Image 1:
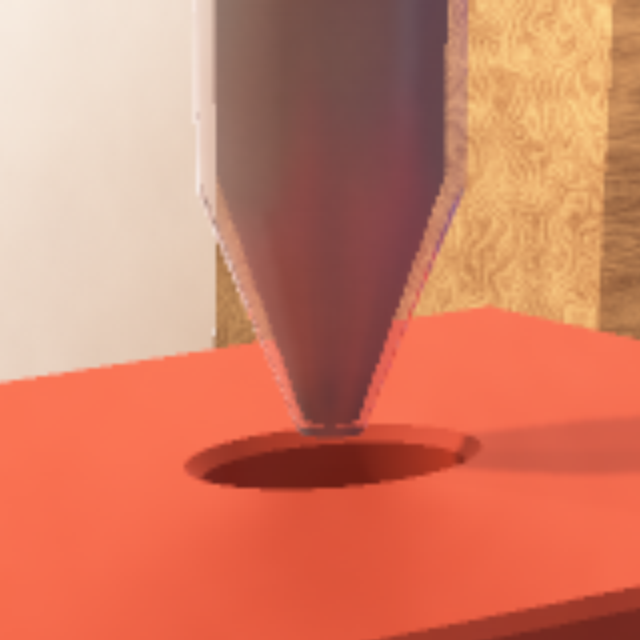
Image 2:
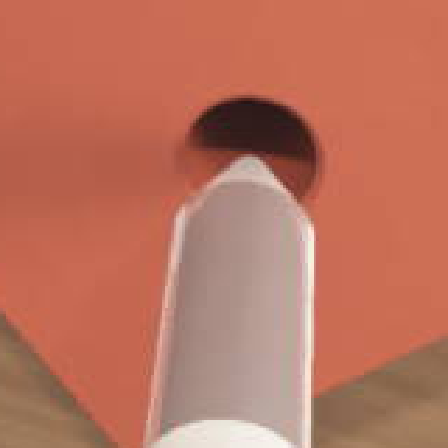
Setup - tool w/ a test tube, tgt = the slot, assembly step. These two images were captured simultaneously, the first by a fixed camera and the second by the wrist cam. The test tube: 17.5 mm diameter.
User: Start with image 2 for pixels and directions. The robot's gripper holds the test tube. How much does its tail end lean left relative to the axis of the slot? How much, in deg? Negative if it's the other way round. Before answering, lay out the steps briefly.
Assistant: Tip at [249, 170]
30 mm back along its center line: [238, 311]
If it were straight, that would be at [236, 296]
The difference has a component of 3.6 px right
At about 8.56 px/mm, that's 3.6 / 8.56 = 0.4 mm
Its tail end leans asin(0.4 / 30) = 1° that way, so its tip points left
So: -1

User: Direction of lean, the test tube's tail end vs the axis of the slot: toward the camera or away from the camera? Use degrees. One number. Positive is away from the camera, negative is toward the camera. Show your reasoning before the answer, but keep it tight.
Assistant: Tip at [249, 170]
30 mm back along its center line: [238, 311]
If it were straight, that would be at [236, 296]
The difference has a component of 14.8 px away from the camera
At about 7.09 px/mm, that's 14.8 / 7.09 = 2.1 mm
Its tail end leans asin(2.1 / 30) = 4° that way, so its tip points toward the camera
So: 4
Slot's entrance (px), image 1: [332, 455]
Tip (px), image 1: [330, 431]
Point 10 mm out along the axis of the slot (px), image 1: [321, 304]
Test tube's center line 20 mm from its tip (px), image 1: [330, 119]
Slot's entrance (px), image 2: [249, 164]
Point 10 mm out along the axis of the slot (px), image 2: [245, 202]
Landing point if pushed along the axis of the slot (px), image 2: [249, 164]
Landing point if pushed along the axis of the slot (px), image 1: [332, 455]
